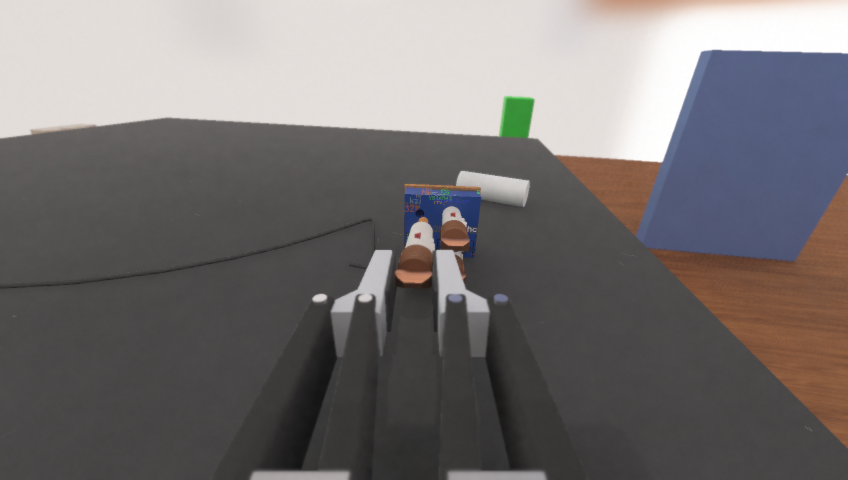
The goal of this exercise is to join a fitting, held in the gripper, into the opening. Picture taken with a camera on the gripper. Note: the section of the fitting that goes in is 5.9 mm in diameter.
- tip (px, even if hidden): (423, 221)
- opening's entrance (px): (419, 213)
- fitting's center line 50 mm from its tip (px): (415, 268)
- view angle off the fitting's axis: 27 degrees
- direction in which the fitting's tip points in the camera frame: [0.07, -0.49, 0.87]
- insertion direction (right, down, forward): [0.03, -0.44, 0.90]
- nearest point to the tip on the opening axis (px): (417, 231)
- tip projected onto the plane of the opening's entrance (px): (424, 203)
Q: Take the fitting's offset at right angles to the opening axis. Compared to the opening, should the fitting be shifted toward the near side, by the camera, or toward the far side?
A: Toward the far side, 7 mm.
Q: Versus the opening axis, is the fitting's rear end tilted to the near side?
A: no
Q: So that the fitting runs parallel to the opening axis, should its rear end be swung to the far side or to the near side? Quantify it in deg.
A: near side, 4 degrees
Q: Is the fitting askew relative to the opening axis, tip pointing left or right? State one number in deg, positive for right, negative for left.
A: 2
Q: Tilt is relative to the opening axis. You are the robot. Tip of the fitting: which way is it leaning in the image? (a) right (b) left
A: a
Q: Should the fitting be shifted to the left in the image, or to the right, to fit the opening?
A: It should be shifted to the left.
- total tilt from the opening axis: 4 degrees
